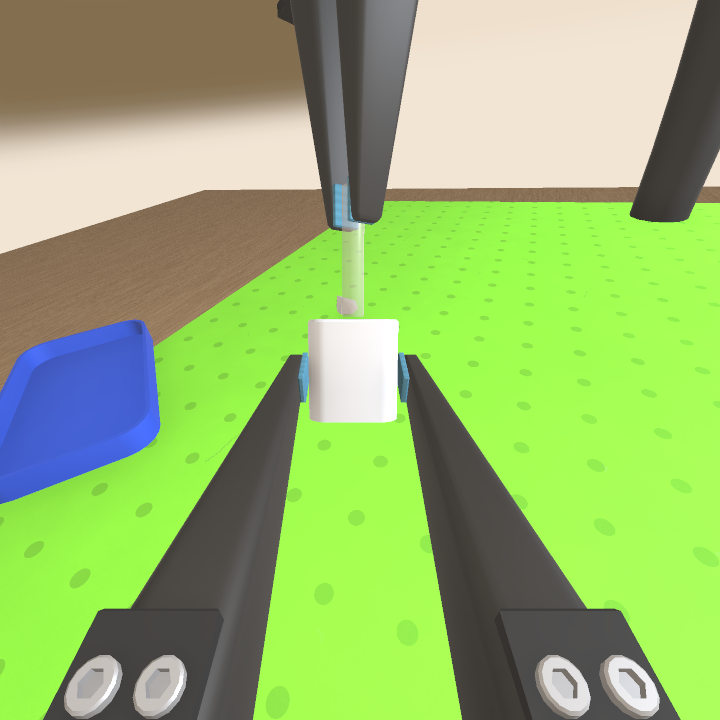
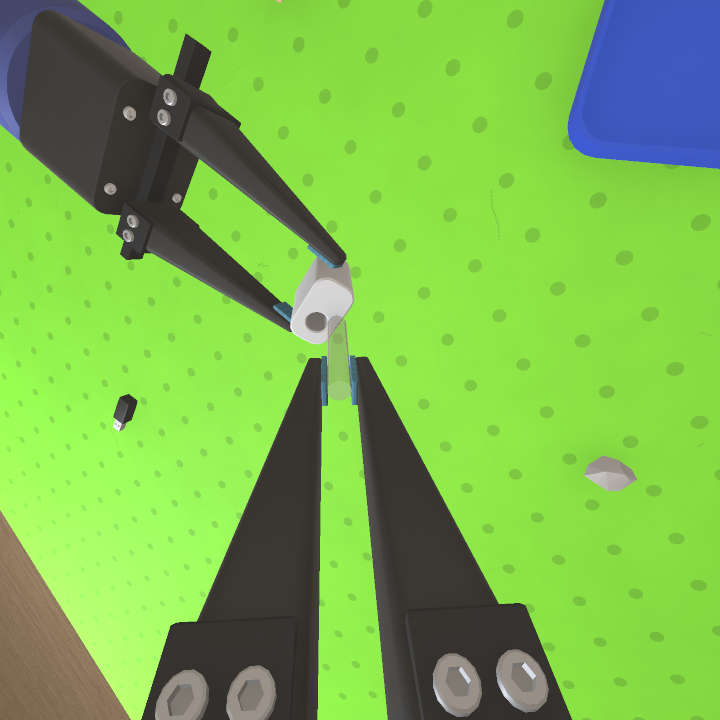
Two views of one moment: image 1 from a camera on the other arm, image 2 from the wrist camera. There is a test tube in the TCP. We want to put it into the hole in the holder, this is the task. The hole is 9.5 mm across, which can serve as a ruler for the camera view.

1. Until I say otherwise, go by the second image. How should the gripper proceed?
Shift the test tube 8.7 mm left. Then push it straight in.
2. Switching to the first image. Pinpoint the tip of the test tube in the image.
[353, 316]
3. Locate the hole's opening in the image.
[366, 319]
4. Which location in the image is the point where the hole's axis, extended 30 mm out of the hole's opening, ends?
[366, 232]
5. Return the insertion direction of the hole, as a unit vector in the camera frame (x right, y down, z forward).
[0.00, 0.99, 0.13]
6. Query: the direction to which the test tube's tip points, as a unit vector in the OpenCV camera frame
[0.00, 0.99, 0.13]
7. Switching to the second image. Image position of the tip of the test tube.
[336, 323]
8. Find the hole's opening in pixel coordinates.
[317, 322]
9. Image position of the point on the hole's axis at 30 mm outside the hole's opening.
[315, 361]
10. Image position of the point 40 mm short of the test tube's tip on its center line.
[339, 378]
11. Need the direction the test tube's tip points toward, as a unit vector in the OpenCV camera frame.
[-0.05, -0.57, 0.82]
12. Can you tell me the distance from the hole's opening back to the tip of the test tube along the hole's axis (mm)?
0.8 mm
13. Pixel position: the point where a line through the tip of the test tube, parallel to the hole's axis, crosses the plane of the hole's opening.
[336, 322]
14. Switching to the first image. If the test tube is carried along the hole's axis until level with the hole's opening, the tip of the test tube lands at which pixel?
[353, 319]
